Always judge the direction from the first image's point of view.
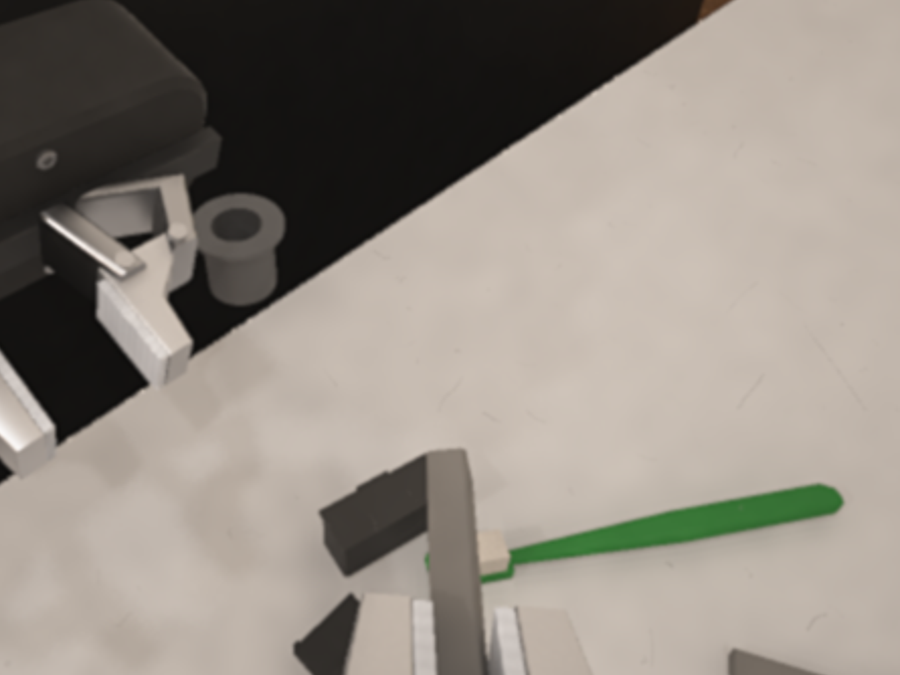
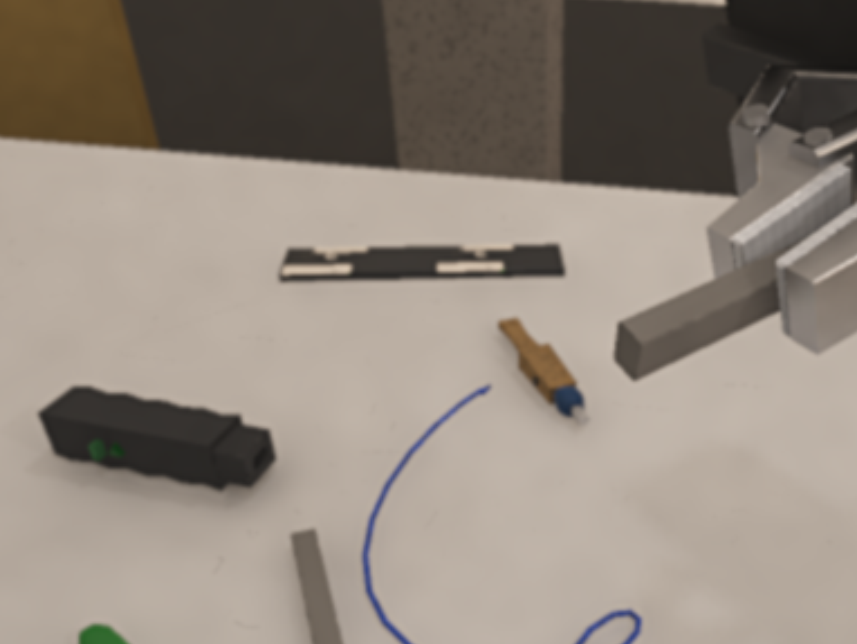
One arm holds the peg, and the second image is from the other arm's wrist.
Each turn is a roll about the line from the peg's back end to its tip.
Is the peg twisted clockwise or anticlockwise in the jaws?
Anticlockwise
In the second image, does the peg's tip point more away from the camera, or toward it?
Toward
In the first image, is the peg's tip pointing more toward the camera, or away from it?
Away
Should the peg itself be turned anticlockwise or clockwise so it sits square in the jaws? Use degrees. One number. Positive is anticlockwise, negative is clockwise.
-14
